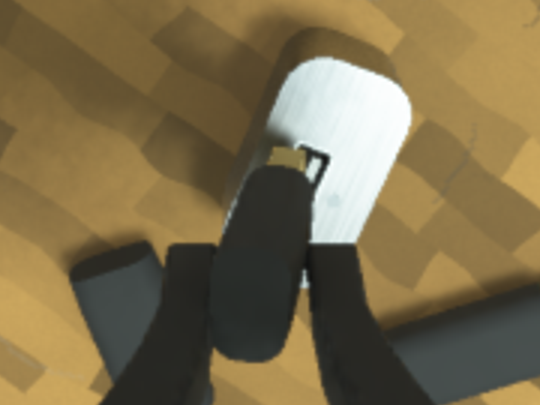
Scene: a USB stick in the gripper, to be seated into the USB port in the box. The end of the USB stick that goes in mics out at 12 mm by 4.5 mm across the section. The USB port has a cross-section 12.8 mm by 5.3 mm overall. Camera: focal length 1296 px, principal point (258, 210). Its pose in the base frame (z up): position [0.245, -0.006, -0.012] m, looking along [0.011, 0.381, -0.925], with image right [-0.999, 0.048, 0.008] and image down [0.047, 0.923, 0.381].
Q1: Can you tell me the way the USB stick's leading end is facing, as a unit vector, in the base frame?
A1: [-0.13, 0.05, -0.99]

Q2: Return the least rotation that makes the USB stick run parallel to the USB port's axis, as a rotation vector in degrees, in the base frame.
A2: [-3, -7, 0]

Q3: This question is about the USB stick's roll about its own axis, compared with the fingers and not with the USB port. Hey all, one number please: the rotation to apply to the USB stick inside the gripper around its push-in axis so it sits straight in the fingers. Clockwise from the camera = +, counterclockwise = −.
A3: -3.5°

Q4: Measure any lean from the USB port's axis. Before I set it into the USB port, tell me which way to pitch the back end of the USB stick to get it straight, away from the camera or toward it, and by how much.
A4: Away from the camera by 3.2°

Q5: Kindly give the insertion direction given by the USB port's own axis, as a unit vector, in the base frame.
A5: [0.00, 0.00, -1.00]

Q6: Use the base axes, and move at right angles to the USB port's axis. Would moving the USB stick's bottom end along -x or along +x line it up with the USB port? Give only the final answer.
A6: -x

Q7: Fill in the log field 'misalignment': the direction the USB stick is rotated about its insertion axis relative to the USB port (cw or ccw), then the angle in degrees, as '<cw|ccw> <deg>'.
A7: ccw 18.7

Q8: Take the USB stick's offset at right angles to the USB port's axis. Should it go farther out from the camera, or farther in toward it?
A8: Farther out from the camera, 1.6 mm.

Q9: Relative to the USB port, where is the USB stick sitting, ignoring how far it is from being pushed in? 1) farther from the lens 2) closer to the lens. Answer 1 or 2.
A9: 2

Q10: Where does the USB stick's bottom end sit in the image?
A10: (286, 187)

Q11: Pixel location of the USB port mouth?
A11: (299, 187)

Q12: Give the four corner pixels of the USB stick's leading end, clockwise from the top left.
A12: (273, 146), (305, 149), (299, 228), (268, 225)

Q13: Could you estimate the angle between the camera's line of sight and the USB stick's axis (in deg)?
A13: 19.8

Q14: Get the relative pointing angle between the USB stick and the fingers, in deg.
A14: 8.0

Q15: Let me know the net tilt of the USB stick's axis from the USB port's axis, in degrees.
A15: 8.0
